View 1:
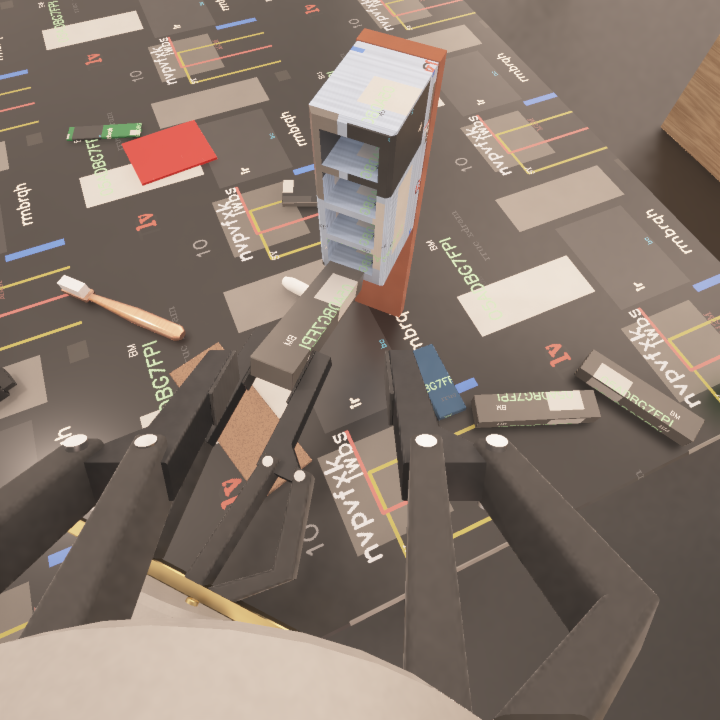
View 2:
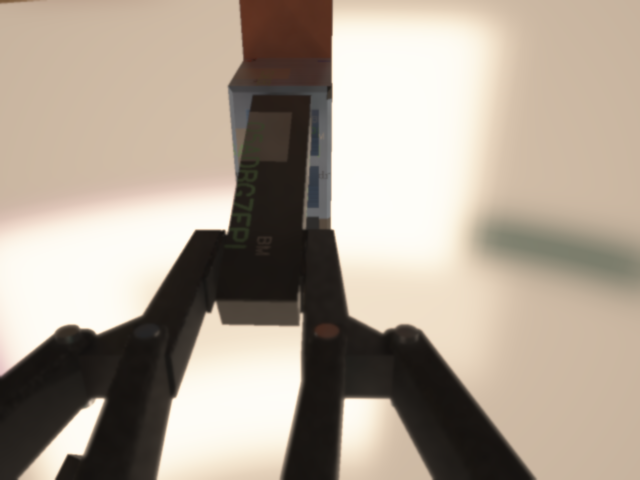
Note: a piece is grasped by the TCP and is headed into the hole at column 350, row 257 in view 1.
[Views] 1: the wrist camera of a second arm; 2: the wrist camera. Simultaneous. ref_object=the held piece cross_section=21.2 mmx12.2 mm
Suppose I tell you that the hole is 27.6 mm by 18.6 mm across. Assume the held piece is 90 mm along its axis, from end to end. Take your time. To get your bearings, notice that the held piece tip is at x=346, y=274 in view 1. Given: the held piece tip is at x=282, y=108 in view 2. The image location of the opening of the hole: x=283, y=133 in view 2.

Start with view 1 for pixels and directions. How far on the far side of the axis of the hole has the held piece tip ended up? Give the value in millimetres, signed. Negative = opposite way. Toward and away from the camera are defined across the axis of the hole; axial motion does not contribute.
+10.6
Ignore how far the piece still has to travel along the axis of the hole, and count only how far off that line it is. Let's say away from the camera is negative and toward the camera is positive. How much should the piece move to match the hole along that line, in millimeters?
+10.6 mm
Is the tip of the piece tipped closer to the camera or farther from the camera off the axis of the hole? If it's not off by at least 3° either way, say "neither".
farther
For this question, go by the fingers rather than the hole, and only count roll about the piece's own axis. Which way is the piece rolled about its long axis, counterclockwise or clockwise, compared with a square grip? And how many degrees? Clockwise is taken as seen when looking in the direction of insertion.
0°
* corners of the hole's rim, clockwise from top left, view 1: x=326, y=238, x=373, y=254, x=372, y=275, x=328, y=260
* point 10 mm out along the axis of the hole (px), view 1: x=342, y=270
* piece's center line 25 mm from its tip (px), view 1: x=328, y=297
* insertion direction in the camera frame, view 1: [0.40, -0.81, 0.42]
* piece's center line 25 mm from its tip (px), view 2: x=277, y=152
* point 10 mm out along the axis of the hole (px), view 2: x=281, y=142
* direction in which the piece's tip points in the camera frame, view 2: [0.03, -0.76, 0.65]
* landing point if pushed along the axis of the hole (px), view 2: x=283, y=105
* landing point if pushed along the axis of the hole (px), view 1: x=349, y=269
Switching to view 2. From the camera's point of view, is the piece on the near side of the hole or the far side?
The near side.
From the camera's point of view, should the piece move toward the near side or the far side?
Toward the far side.
